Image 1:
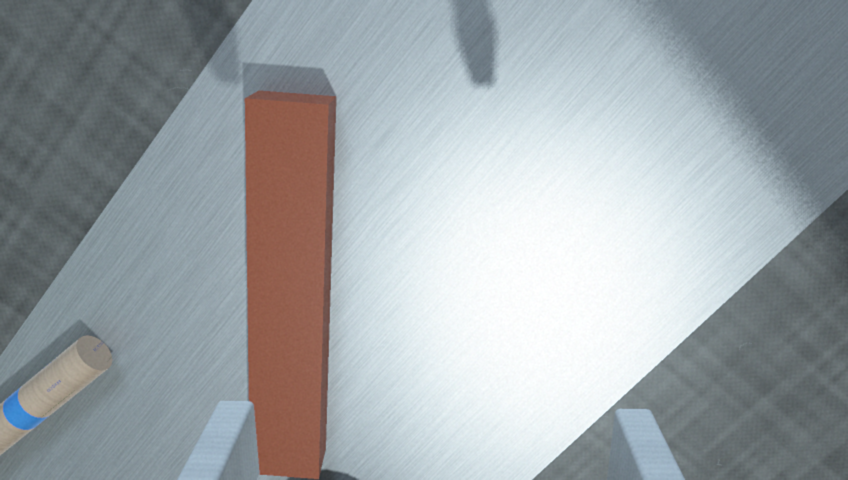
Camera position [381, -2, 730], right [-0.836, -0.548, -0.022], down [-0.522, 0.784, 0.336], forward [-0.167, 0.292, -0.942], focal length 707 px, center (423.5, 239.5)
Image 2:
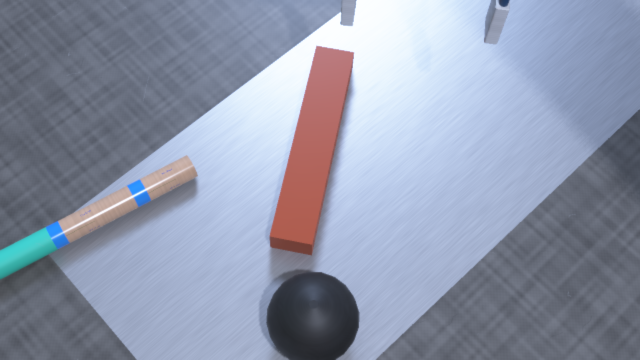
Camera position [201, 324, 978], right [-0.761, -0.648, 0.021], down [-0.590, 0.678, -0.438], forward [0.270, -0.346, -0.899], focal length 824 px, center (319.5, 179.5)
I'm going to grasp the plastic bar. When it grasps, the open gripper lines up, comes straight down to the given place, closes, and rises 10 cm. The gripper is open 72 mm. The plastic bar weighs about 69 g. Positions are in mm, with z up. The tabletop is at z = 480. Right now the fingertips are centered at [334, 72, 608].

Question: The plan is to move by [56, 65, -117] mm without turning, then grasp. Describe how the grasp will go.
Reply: A finger hits the plastic bar on the way in.

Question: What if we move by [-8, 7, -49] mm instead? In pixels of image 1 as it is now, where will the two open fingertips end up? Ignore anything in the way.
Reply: [313, 363] and [577, 369]
